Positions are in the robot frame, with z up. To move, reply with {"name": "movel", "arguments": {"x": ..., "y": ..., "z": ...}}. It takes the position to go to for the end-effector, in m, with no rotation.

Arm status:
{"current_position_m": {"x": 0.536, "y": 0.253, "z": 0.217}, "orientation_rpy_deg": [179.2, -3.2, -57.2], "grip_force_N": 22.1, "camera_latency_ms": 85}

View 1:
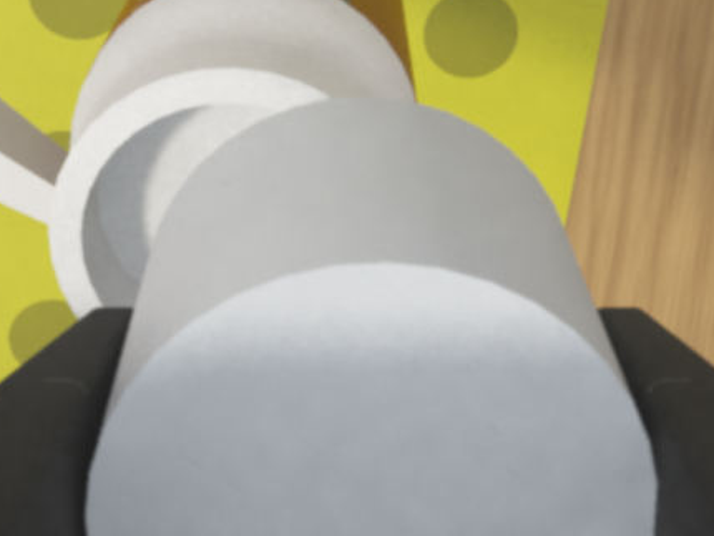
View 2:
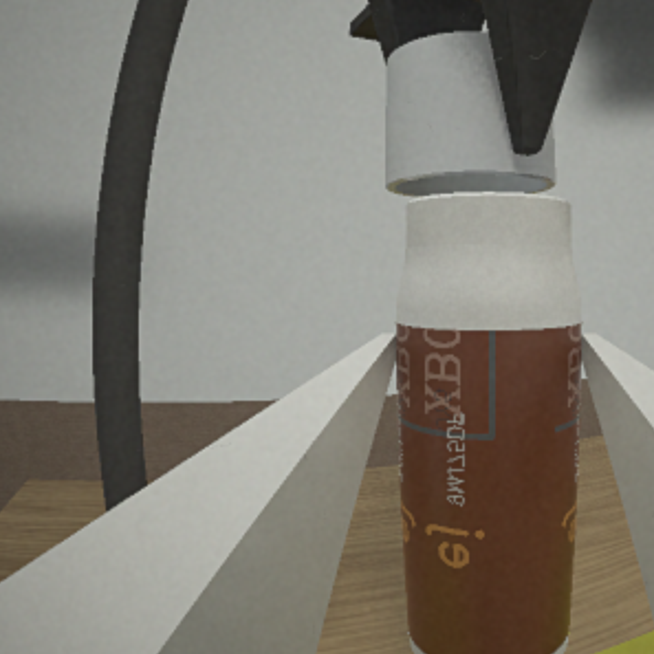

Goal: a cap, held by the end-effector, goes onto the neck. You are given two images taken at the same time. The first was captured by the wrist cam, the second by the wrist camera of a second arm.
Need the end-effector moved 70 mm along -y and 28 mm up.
{"name": "movel", "arguments": {"x": 0.536, "y": 0.183, "z": 0.245}}
